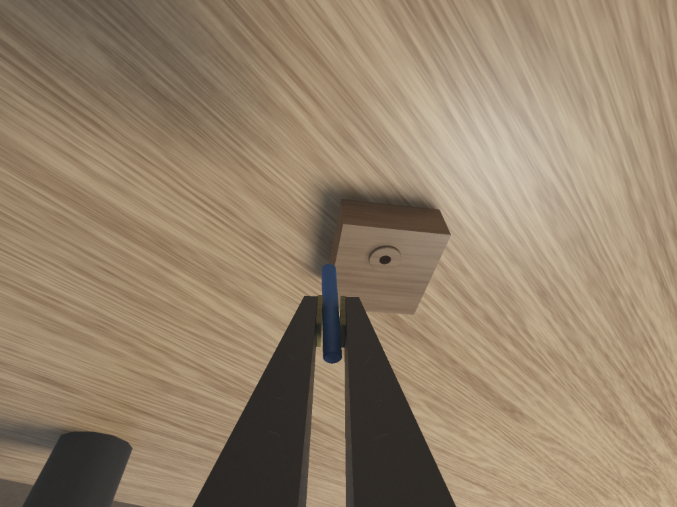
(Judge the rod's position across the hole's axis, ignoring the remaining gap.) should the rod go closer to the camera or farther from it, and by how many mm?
farther from the camera, 31.2 mm
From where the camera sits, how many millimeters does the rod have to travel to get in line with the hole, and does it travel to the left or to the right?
26.3 mm, to the right
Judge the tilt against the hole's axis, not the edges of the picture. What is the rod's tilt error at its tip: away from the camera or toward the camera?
The tip is off by 4° away from the camera.
